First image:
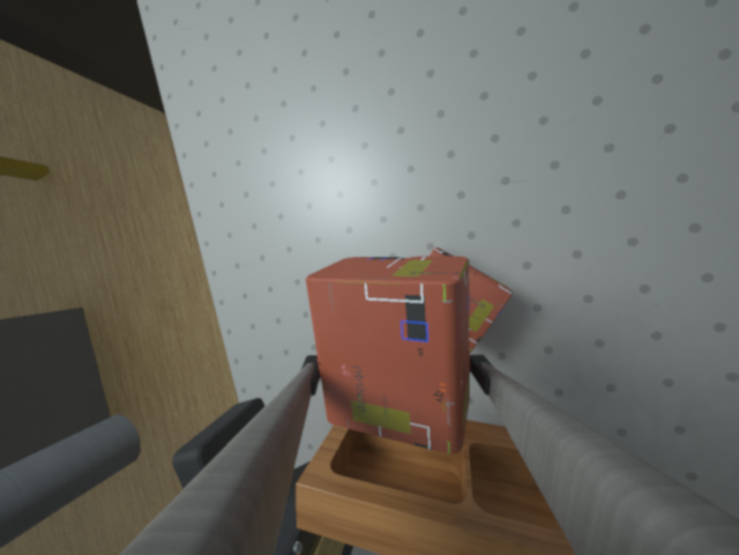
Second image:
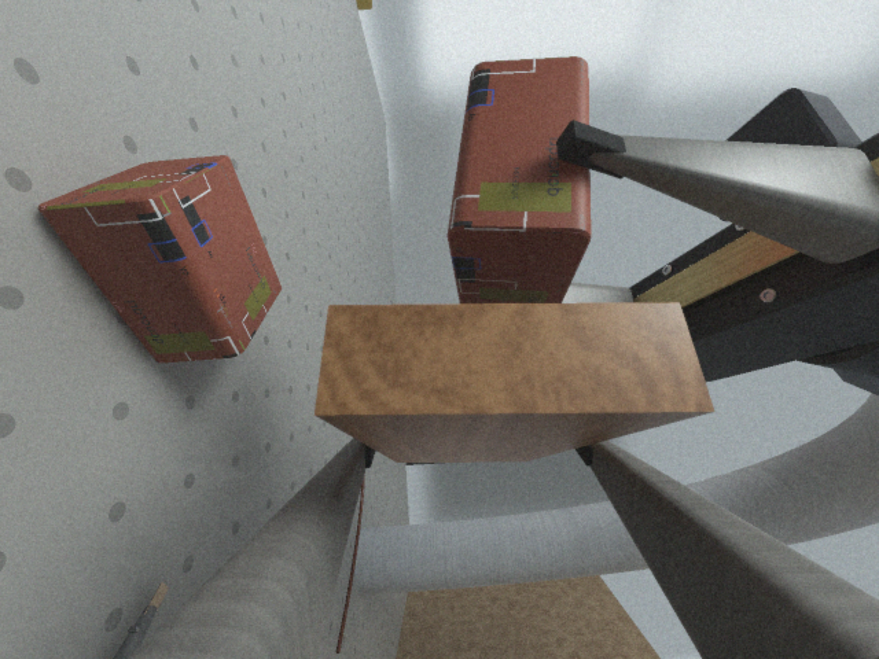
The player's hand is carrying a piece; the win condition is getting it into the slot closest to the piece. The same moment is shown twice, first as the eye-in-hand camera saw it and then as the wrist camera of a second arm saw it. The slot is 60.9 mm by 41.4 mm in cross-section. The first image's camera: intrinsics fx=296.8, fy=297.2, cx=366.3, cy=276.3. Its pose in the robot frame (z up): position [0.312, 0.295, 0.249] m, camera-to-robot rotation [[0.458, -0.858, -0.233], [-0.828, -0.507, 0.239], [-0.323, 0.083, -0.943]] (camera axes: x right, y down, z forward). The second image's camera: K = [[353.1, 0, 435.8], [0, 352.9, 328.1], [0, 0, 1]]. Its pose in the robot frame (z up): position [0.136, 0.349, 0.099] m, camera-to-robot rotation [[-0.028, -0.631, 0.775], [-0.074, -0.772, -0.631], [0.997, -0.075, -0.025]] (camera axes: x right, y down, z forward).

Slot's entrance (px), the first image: [399, 454]
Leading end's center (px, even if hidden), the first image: [399, 407]
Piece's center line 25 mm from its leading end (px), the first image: [395, 358]
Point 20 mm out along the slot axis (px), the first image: [401, 416]
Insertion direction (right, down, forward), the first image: [-0.02, 0.99, 0.15]
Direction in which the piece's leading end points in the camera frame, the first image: [0.09, 0.96, 0.26]
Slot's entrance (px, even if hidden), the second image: [496, 365]
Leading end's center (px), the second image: [511, 281]
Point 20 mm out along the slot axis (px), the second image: [491, 306]
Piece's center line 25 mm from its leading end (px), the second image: [515, 219]
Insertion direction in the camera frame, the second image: [0.01, 0.91, -0.41]
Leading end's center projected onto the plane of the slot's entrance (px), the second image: [520, 364]
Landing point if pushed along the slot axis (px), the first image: [397, 465]
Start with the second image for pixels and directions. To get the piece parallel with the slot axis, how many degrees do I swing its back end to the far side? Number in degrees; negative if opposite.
3
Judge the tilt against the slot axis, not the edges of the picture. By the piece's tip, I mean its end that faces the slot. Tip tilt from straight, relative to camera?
3° away from the camera.
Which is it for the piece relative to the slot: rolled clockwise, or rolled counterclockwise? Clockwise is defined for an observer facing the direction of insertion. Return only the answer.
Clockwise
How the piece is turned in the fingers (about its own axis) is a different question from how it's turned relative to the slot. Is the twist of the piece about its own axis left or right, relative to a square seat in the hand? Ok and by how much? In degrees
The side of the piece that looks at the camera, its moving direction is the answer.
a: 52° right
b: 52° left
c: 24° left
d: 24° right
c
